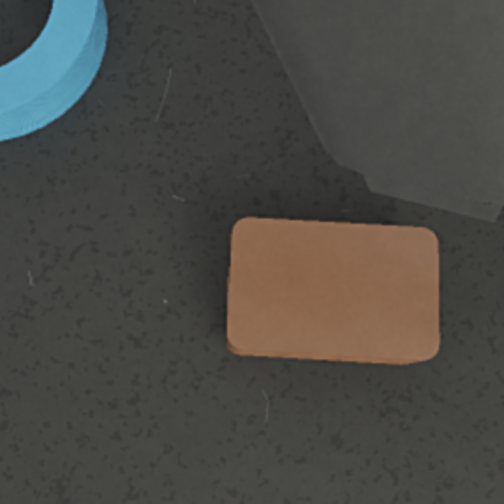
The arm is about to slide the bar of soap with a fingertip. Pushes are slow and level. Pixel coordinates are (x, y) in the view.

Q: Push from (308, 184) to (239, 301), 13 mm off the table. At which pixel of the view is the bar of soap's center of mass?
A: (327, 293)

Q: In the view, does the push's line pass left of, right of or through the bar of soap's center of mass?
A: Left of it

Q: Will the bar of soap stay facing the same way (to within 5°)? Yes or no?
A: No
